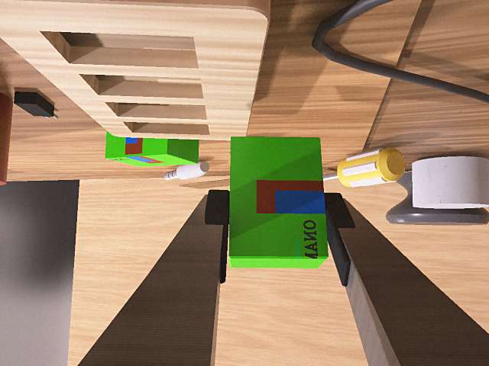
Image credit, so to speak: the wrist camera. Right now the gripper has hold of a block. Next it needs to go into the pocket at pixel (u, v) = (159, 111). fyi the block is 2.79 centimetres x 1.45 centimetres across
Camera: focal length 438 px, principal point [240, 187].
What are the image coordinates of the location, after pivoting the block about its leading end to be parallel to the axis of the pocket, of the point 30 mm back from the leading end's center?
[271, 238]
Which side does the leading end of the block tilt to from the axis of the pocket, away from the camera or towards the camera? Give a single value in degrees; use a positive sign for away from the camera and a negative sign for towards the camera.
15
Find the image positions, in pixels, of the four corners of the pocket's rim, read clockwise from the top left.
[104, 102], [204, 105], [207, 119], [117, 116]
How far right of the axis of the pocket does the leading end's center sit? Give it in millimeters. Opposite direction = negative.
37
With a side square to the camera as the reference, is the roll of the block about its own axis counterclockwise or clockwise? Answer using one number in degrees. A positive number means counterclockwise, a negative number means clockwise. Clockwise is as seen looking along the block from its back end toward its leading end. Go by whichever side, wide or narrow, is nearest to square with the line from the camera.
-5
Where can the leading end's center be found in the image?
[273, 146]
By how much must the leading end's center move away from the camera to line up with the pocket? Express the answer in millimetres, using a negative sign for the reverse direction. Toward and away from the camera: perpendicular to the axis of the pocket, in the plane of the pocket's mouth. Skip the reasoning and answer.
-5
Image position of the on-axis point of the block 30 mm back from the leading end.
[275, 235]
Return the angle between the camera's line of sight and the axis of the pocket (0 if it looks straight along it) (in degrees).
74 degrees
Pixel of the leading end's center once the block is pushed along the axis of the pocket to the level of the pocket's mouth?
[273, 120]
